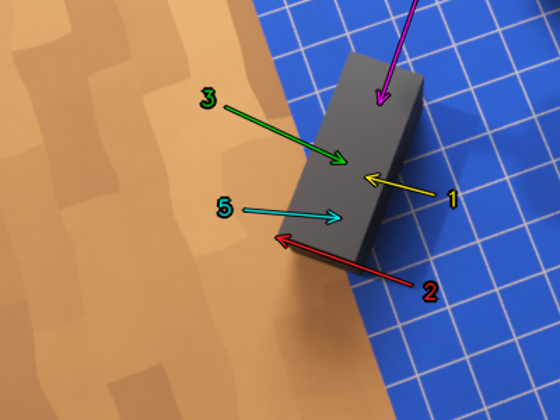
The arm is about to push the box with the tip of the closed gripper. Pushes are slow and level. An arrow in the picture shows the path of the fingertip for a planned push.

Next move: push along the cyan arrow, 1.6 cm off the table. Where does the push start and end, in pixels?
From [244, 210] to [339, 218]

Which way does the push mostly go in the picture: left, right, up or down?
right

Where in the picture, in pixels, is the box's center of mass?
[356, 167]

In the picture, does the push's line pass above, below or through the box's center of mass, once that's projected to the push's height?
Below it

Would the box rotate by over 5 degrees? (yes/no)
yes
